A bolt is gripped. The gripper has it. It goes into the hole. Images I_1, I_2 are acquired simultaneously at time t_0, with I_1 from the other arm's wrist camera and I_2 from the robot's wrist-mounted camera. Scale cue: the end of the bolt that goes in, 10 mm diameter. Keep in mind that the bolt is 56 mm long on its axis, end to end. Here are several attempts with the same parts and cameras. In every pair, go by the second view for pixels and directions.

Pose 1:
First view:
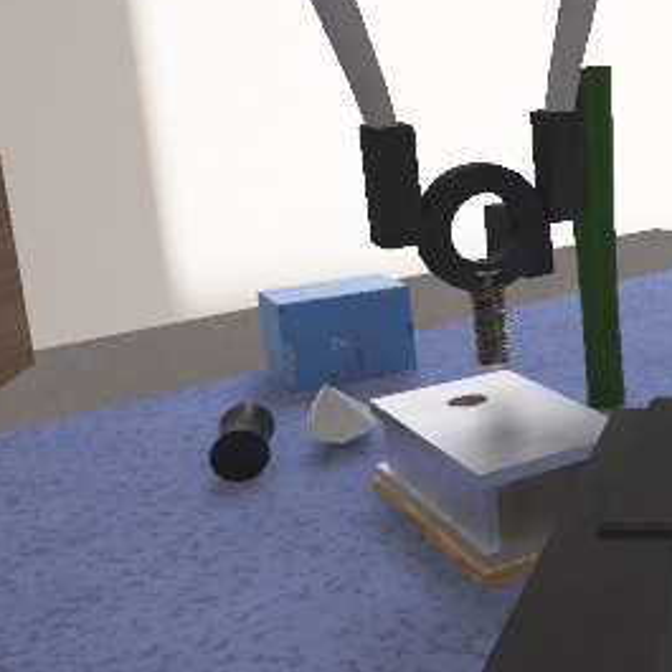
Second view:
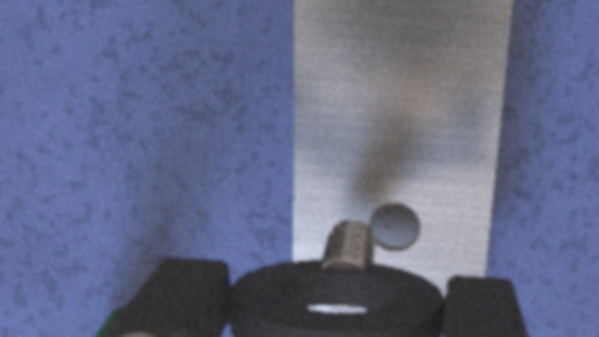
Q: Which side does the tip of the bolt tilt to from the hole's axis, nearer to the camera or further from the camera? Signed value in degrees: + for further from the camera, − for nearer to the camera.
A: +5
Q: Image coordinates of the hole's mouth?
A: (394, 227)

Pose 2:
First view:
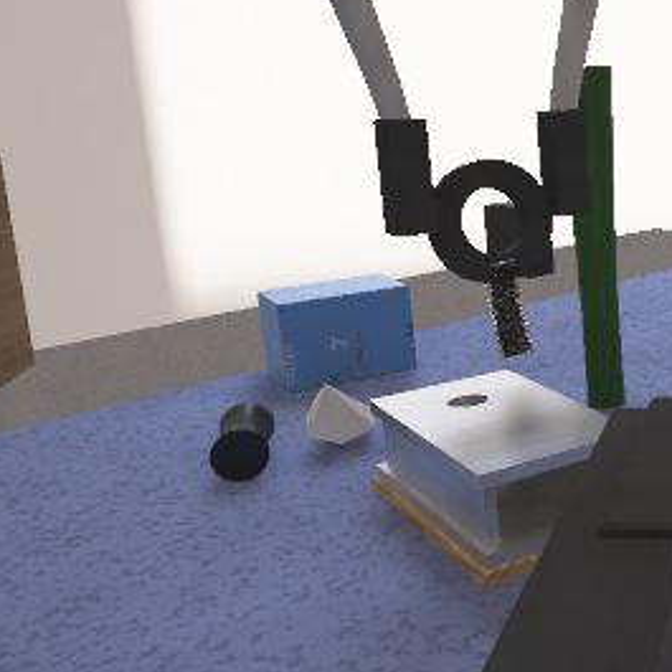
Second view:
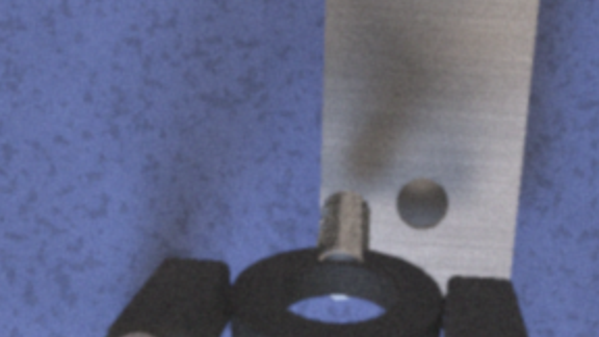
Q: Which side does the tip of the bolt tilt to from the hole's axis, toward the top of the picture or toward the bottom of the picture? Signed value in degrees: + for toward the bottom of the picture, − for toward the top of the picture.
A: -9
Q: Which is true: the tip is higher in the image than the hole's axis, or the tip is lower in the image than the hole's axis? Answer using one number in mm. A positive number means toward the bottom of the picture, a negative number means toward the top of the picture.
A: -0.9
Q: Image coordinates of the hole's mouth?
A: (422, 204)

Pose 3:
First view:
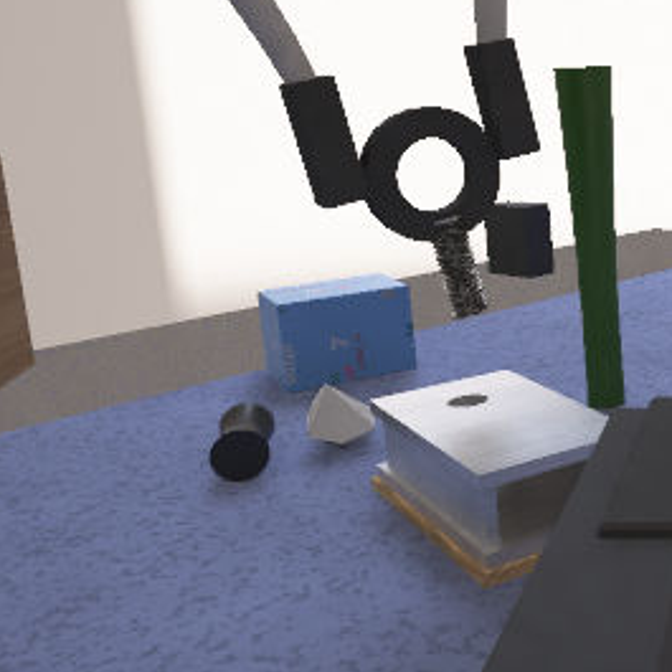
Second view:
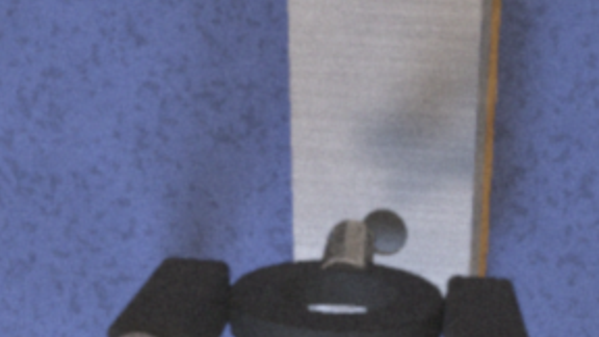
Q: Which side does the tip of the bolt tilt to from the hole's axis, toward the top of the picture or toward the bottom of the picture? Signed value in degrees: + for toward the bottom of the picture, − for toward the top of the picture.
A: 0
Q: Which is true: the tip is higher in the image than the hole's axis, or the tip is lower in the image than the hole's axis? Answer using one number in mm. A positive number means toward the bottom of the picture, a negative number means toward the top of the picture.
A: -4.9
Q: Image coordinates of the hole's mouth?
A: (383, 232)
